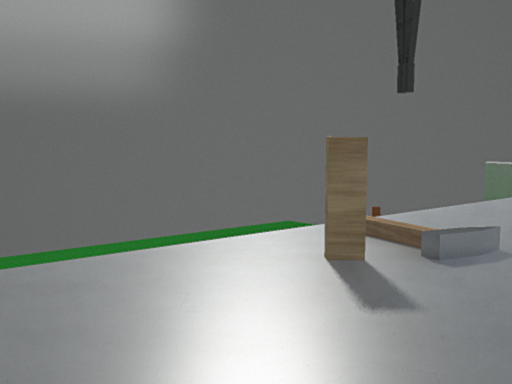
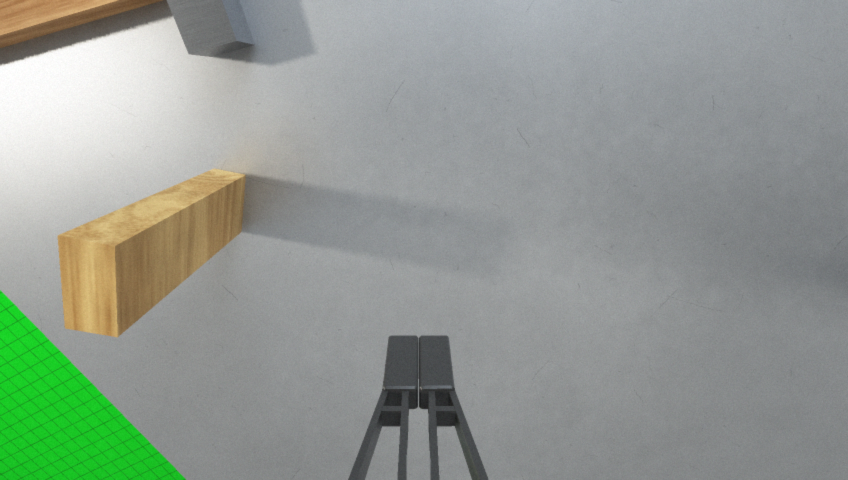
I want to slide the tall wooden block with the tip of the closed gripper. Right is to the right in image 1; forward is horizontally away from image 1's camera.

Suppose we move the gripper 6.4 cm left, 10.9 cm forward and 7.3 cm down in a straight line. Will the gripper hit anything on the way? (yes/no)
no
